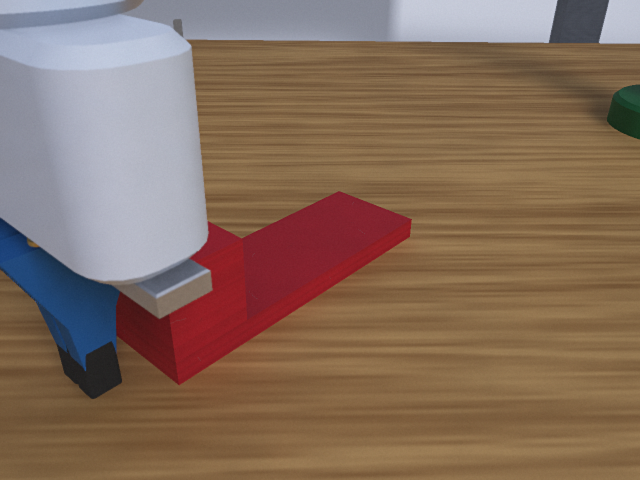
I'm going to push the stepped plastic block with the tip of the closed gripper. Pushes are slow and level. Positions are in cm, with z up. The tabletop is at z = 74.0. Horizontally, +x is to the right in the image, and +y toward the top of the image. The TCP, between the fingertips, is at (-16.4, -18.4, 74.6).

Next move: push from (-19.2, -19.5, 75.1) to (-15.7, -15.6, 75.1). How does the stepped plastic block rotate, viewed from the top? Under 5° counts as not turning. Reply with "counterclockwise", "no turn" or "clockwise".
no turn
